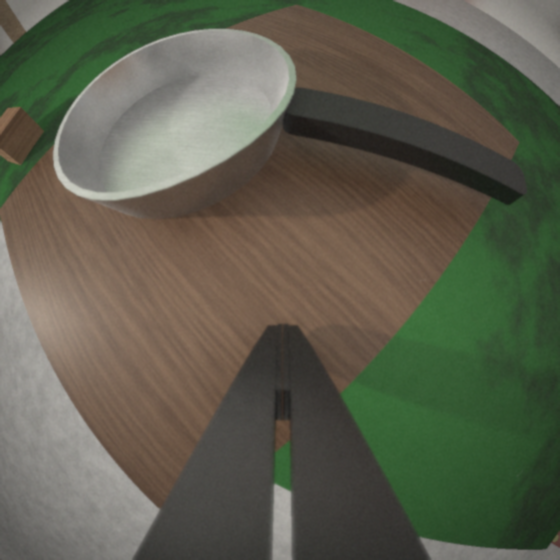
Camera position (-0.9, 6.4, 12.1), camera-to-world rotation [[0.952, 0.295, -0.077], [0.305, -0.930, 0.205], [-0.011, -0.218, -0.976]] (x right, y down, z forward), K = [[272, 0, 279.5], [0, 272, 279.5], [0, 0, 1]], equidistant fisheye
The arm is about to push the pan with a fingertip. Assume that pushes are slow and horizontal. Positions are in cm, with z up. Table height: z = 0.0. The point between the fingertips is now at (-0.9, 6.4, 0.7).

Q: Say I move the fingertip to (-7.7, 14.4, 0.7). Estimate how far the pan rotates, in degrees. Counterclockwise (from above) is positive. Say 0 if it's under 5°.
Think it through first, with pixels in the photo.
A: The push goes from (282, 338) to (207, 150).
In the photo, it goes mostly up.
The center of mass is at (191, 118). Projected to the push's height, it's at (194, 125).
The push's line passes through the center of mass.
Pushing up, through the center of mass, slides it with almost no turn.
Answer: 0

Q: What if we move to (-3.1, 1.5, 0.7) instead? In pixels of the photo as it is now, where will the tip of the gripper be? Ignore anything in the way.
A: (199, 425)
